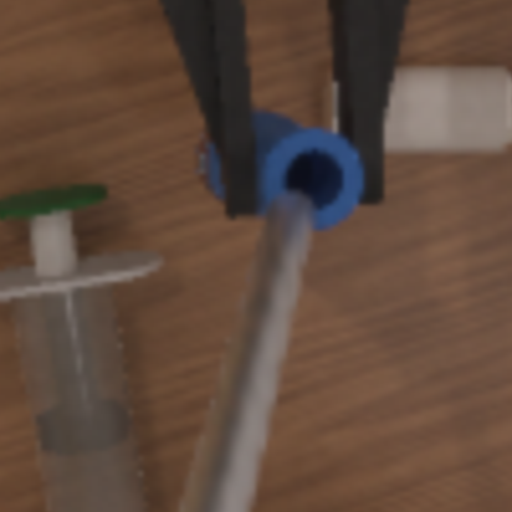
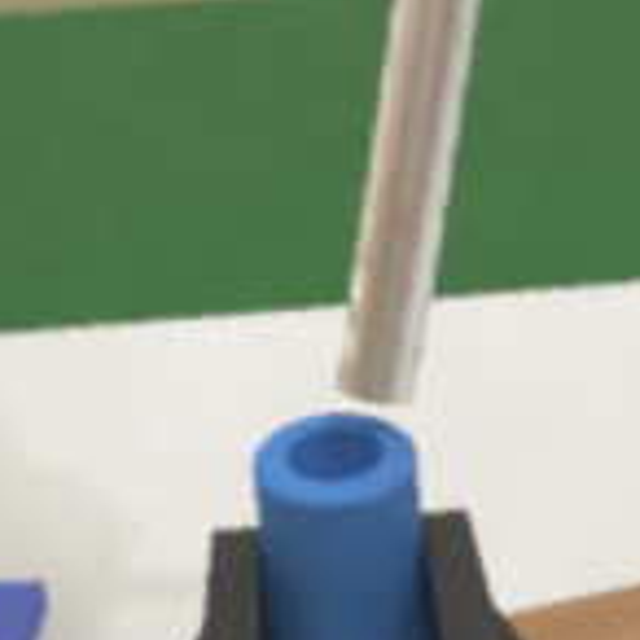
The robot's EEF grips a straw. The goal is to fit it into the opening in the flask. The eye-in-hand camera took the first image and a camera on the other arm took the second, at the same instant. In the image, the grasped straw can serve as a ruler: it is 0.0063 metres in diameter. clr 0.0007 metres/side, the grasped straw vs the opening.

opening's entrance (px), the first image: [313, 179]
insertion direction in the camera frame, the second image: [0.07, 0.90, 0.44]
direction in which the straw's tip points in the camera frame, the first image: [0.16, -0.45, 0.88]
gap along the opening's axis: 3 mm
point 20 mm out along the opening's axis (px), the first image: [336, 186]
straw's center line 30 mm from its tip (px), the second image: [434, 17]
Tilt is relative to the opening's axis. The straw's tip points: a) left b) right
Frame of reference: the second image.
a
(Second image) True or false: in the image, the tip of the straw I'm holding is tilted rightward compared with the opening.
False
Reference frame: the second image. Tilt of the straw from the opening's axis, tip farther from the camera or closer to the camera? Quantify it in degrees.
closer, 16.1 deg
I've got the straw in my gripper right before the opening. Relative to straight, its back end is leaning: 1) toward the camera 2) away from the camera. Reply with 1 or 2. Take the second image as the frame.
2
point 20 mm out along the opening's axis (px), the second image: [314, 221]
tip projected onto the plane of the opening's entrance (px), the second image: [376, 423]
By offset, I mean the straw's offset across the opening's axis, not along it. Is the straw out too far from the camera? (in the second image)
Yes
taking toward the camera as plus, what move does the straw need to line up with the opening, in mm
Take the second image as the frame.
+4 mm
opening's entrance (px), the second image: [334, 453]
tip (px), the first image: [291, 214]
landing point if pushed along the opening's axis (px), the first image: [288, 213]
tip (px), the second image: [374, 393]
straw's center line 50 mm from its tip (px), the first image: [248, 380]
